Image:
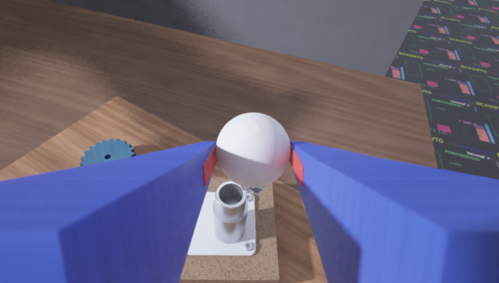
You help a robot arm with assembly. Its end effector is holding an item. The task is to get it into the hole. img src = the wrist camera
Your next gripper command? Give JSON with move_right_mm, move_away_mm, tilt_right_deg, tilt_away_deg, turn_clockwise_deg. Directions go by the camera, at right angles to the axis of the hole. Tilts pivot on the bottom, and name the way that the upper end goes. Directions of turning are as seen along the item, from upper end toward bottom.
{"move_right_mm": -11.7, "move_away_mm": 7.7, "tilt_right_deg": 4, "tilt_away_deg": 9, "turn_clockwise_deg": 0}
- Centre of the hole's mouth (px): (231, 193)
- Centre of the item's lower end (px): (253, 182)
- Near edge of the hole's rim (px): (229, 204)
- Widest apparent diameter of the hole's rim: 25 px
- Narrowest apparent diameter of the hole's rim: 21 px
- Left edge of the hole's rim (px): (218, 192)
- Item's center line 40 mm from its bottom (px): (253, 139)
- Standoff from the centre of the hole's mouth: 26.1 mm
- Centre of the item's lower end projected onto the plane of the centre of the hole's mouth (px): (249, 206)
